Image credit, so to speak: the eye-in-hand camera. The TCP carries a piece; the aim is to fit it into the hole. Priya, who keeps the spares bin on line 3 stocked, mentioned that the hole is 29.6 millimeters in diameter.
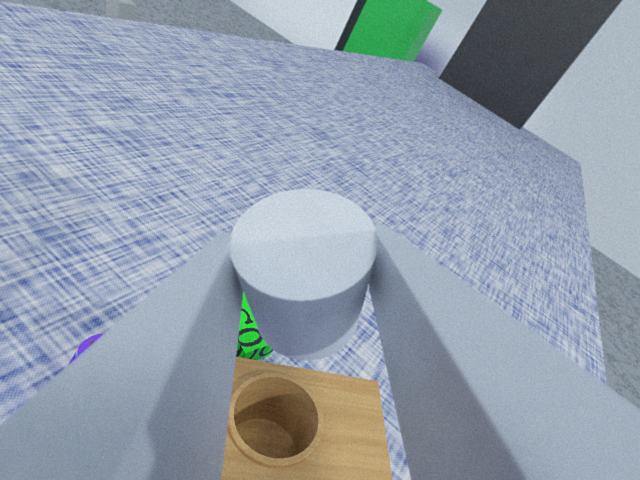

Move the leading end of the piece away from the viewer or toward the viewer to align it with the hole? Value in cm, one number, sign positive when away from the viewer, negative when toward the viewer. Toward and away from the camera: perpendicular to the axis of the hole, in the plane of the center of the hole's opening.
0.4

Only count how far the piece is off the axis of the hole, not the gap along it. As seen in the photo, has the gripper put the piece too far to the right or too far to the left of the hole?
It has put it too far to the left.

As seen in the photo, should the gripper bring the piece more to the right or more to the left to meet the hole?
It should bring it more to the right.

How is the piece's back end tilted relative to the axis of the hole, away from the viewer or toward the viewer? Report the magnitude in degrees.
Toward, 17°

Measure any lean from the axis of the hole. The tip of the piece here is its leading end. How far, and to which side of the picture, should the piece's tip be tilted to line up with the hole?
12° to the left

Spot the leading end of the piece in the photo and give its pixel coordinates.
(307, 312)

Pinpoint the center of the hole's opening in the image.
(277, 414)

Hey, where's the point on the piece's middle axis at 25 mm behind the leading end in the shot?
(304, 251)

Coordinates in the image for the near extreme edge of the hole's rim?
(261, 454)

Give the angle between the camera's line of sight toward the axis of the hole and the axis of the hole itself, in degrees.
32°

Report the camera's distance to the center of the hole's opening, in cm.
15.5 cm

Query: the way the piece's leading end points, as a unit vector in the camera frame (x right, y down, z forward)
[0.00, 0.66, 0.75]

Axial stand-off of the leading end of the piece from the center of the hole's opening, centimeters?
5.4 cm

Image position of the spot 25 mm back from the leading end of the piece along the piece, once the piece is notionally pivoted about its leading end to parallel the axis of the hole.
(336, 238)

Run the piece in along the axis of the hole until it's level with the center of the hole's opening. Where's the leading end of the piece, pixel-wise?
(265, 419)
